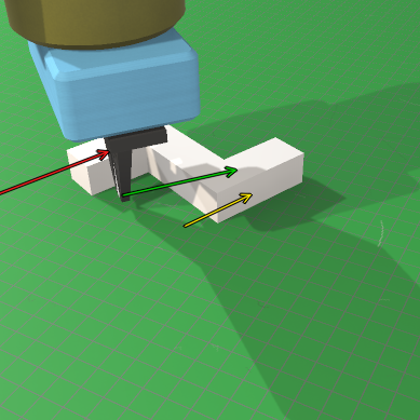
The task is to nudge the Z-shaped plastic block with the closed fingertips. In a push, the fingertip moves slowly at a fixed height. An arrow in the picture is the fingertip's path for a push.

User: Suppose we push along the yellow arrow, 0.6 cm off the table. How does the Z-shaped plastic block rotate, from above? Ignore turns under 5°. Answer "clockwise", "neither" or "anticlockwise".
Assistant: anticlockwise
